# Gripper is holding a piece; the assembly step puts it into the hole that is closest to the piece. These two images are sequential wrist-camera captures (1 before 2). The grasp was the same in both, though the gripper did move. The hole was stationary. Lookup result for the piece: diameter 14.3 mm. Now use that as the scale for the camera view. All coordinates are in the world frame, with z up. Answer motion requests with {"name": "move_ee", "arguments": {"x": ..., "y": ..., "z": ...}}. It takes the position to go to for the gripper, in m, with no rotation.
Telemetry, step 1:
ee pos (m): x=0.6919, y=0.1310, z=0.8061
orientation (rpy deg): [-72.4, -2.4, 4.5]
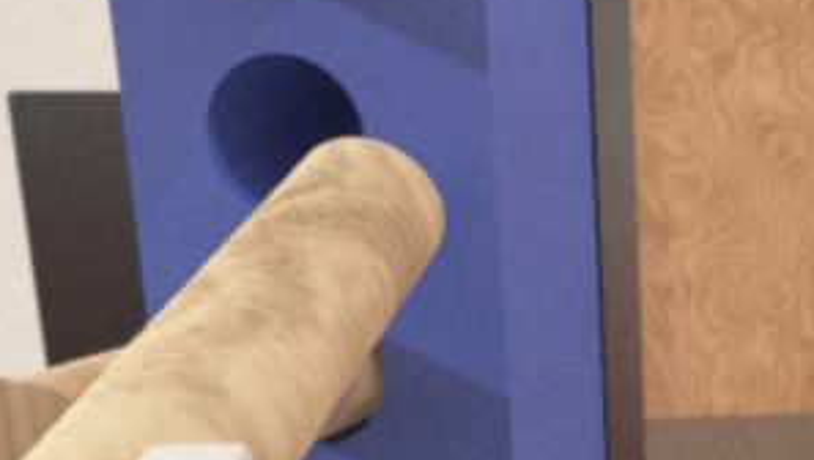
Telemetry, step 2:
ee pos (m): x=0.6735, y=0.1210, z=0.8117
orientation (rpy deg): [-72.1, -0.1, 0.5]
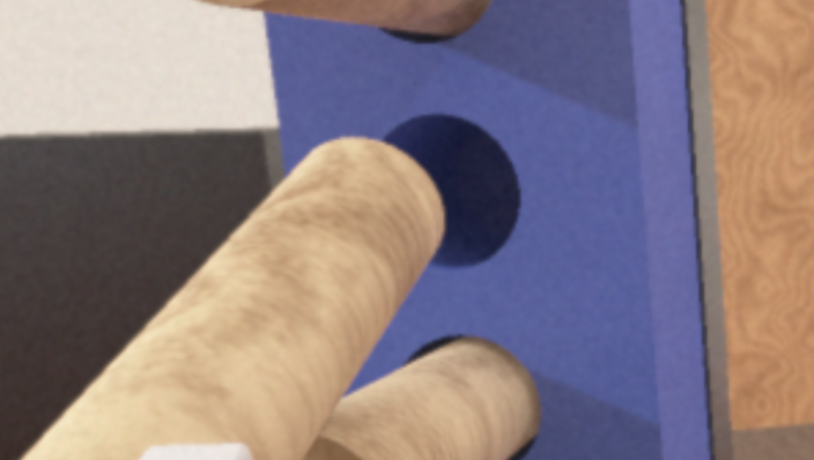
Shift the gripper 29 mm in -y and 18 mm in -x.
{"name": "move_ee", "arguments": {"x": 0.6555, "y": 0.0920, "z": 0.8117}}
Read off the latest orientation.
[-72.1, -0.1, 0.5]
